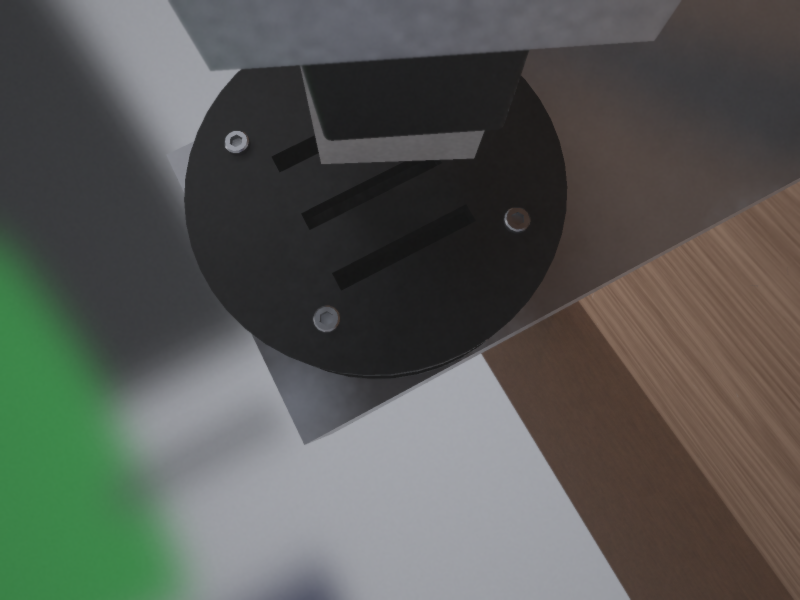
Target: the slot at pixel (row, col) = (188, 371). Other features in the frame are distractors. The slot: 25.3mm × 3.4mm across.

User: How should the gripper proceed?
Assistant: Swing the held card's rear end 4° left, pivoting on its leading end. Roll it 24° counterclockwise, as seen from its rear end. Shift the held card 4.8 mm left and 1.9 mm toward the camera. Then guide it straight in.
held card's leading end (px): [397, 155]
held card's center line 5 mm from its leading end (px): [399, 139]
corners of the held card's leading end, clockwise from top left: [321, 152], [472, 147], [473, 159], [321, 164]
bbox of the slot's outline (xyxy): [300, 147, 442, 230]
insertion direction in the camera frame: [0.02, 0.19, 0.98]
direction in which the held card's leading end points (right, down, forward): [-0.04, 0.22, 0.97]
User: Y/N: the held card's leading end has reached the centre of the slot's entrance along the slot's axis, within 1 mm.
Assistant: no
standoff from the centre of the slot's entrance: 6.9 mm
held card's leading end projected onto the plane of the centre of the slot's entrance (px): [398, 174]
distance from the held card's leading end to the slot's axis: 5.2 mm
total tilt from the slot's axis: 4°
